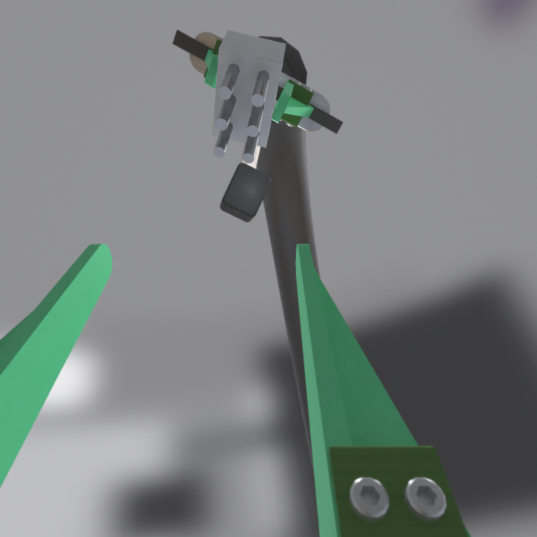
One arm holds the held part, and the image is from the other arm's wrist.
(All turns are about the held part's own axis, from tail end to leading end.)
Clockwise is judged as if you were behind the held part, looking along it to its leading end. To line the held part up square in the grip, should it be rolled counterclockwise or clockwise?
counterclockwise
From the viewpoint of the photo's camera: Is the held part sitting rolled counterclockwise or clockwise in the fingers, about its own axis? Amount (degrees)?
counterclockwise, 14°
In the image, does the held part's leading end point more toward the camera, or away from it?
toward
